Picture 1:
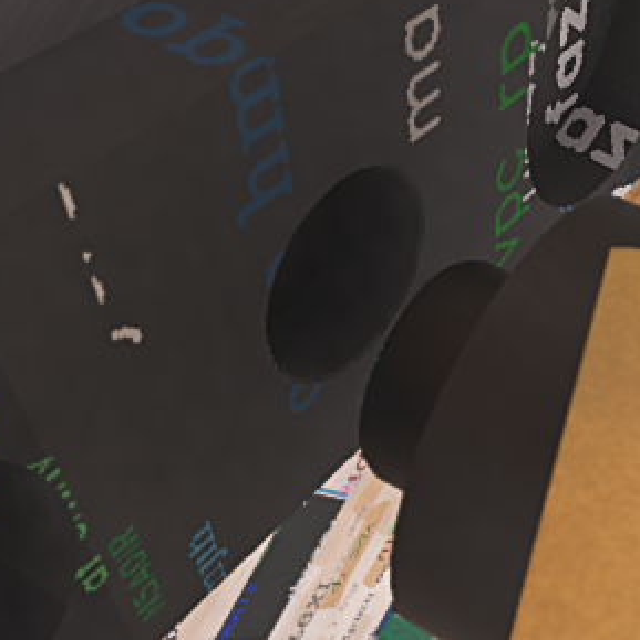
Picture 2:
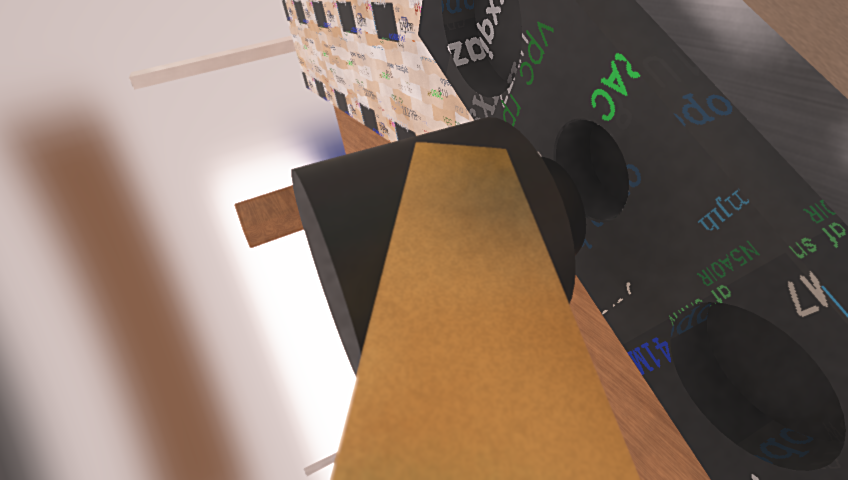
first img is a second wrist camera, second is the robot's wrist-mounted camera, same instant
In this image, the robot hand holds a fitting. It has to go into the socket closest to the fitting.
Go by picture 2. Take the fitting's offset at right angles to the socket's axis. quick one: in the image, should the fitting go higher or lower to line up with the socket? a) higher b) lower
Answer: a
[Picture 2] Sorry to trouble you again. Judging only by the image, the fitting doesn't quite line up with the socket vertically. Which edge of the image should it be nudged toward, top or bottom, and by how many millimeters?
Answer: Top, 5.8 mm
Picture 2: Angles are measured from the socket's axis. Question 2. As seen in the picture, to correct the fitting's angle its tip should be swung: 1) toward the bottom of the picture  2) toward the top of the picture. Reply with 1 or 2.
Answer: 2
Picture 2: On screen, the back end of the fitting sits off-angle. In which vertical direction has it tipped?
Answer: Up
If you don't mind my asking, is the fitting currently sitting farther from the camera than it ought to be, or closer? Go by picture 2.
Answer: closer
